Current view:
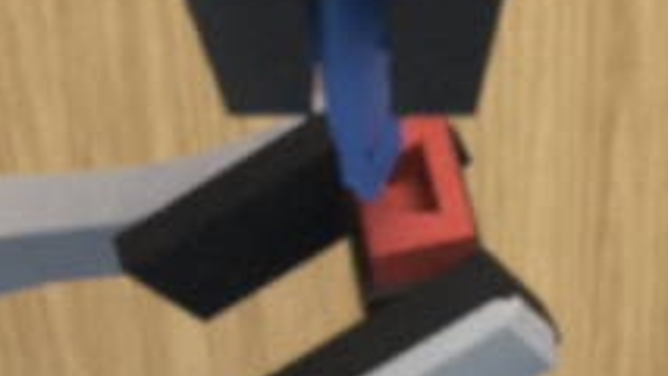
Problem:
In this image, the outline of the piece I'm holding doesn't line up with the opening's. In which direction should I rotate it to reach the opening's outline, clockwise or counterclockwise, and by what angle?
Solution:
Counterclockwise, 36°.
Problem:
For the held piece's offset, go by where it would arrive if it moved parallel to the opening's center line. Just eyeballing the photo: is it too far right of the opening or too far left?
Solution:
It's too far left.
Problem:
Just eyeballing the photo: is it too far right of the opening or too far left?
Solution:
It's too far left.
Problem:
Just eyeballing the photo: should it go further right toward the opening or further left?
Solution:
It should go further right.
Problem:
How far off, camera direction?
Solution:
1.4 mm too far from the camera.
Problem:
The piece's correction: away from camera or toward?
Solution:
Toward the camera.
